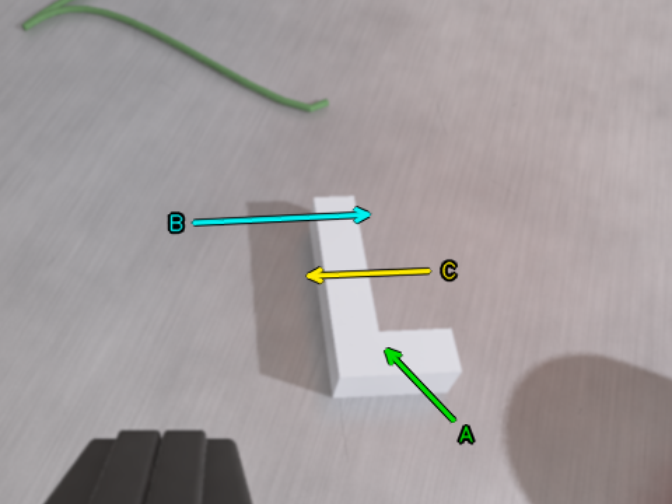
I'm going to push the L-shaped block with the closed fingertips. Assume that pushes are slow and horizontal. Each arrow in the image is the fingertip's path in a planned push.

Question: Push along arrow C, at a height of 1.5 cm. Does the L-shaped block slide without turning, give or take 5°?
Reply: No.
